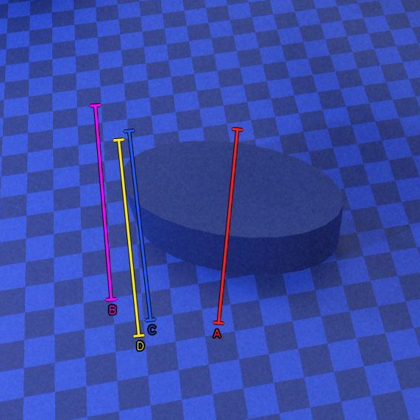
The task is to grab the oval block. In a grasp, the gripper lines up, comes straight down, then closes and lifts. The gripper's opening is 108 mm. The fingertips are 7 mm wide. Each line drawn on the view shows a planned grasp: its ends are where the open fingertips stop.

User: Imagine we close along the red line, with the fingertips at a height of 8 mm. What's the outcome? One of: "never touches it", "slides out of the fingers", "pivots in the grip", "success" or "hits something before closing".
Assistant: success
